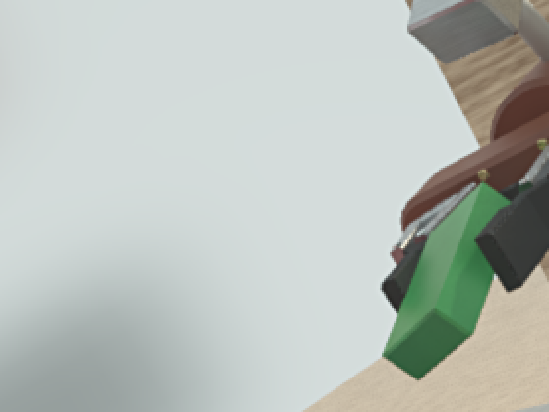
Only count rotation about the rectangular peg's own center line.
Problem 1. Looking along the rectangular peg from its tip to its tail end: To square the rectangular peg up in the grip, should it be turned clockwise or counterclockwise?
Clockwise
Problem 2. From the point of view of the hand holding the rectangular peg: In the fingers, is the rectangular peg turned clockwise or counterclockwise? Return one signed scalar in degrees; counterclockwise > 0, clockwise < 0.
-16
